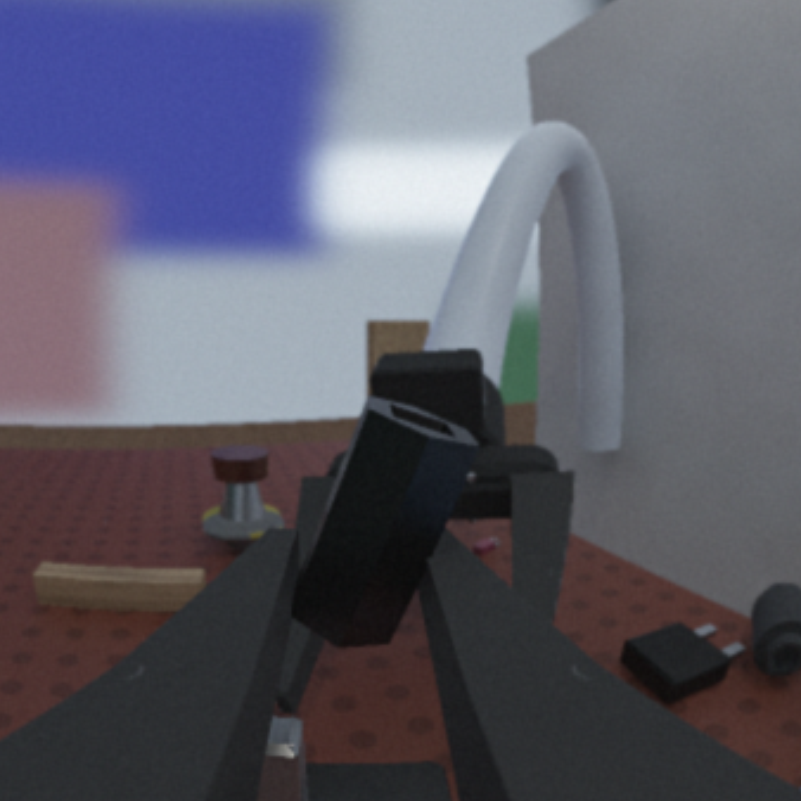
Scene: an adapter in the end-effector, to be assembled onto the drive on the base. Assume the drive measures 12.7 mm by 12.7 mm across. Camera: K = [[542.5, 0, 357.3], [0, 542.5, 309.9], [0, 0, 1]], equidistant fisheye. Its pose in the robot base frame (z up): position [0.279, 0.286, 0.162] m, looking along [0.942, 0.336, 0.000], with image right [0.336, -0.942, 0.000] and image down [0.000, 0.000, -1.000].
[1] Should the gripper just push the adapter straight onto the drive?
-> Not yet. Swing the adapter's tail end 20 degrees left and 4 degrees farther from the camera, pivoting on its leading end. Shift the adapter 16.4 mm left and 15.6 mm closer to the camera. Then push it straight on.
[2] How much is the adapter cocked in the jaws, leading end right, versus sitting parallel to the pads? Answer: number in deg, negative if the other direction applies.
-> -20
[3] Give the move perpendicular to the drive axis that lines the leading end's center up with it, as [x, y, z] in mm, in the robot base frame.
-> [-21.3, 7.9, 0.0]
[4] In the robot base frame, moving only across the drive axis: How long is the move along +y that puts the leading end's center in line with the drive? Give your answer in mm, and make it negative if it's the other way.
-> 7.9
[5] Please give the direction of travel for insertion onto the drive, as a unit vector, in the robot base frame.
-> [0.00, 0.00, -1.00]
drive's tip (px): (270, 729)
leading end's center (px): (339, 615)
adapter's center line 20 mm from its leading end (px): (371, 542)
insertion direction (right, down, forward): [0.00, 1.00, 0.00]
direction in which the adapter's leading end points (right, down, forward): [-0.34, 0.94, 0.02]
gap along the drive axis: 21.1 mm
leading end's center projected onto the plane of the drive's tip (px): (340, 685)
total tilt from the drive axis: 20 degrees
